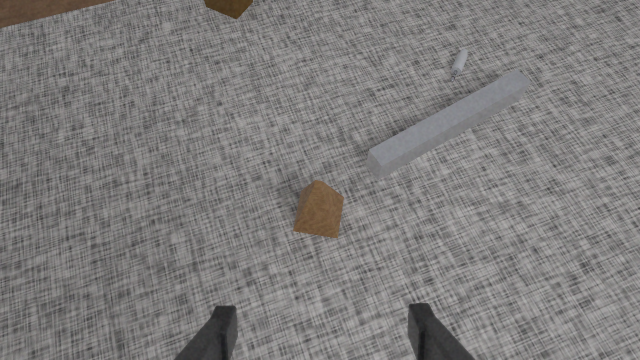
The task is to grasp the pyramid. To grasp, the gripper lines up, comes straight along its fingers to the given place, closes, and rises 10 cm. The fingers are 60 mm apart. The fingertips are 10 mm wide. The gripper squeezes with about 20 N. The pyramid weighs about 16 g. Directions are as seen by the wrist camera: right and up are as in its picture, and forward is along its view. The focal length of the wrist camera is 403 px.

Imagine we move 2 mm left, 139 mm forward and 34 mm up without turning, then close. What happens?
A finger catches its edge, and pushes it aside.

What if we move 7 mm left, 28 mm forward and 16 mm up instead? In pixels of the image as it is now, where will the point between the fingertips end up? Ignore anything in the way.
(305, 260)

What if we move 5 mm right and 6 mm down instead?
(336, 337)

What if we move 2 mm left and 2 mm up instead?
(316, 314)
